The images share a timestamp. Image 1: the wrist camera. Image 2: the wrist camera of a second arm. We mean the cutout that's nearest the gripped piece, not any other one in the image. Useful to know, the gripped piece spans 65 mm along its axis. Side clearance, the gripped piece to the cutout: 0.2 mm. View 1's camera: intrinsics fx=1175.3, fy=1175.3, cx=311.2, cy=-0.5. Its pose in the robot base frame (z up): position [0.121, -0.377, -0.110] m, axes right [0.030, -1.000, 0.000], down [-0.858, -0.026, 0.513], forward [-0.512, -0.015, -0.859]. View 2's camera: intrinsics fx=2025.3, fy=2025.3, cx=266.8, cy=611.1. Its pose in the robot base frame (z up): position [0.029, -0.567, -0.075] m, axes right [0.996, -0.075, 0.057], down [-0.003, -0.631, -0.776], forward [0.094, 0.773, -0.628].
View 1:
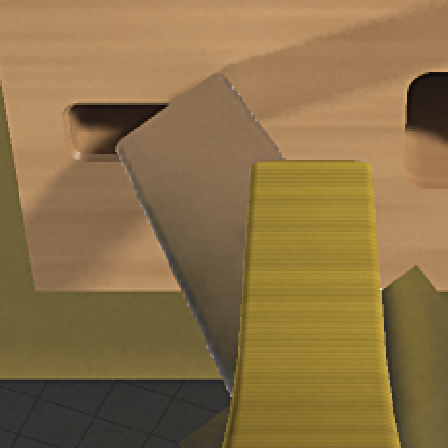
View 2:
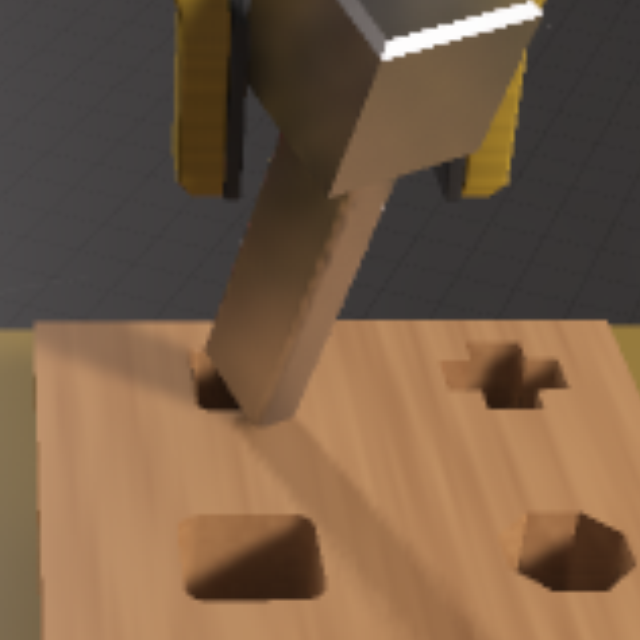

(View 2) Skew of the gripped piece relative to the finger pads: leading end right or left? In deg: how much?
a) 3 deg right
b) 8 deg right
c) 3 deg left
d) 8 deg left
d
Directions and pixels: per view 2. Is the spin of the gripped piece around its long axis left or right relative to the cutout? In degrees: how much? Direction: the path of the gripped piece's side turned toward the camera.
Right, 28 deg
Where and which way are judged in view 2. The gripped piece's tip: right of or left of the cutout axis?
Right
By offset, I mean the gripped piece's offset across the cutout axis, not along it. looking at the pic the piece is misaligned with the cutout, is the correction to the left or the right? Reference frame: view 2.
to the left
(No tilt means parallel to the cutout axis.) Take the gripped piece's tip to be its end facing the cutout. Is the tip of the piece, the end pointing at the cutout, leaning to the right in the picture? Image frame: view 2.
No
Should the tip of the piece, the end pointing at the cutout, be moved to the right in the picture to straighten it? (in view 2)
Yes
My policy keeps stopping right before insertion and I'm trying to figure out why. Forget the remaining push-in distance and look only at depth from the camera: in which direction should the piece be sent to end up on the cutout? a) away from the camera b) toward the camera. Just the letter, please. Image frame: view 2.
a
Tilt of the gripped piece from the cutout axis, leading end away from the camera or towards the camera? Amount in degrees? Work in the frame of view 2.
Away, 20 deg
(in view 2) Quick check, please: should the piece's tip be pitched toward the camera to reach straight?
Yes
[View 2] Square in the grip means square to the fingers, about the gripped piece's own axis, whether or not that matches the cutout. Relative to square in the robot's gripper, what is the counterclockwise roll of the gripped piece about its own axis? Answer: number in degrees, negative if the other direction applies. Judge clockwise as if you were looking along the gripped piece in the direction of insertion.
27
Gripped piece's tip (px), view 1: [181, 127]
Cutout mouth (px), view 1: [134, 132]
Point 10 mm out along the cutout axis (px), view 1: [121, 196]
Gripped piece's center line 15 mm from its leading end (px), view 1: [225, 201]
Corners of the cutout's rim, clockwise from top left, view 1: [66, 106], [198, 106], [201, 157], [72, 157]
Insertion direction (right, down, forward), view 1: [0.00, -0.51, 0.86]
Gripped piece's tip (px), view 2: [249, 381]
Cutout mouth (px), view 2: [222, 377]
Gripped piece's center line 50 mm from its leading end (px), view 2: [367, 77]
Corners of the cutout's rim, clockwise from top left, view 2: [191, 347], [243, 347], [254, 407], [199, 408]
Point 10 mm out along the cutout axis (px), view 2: [225, 304]
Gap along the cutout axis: 2.6 mm
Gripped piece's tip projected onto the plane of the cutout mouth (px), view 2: [248, 400]
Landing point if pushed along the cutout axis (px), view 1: [183, 111]
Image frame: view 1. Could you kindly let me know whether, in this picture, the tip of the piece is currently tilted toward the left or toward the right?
The tip is tilted toward the left.
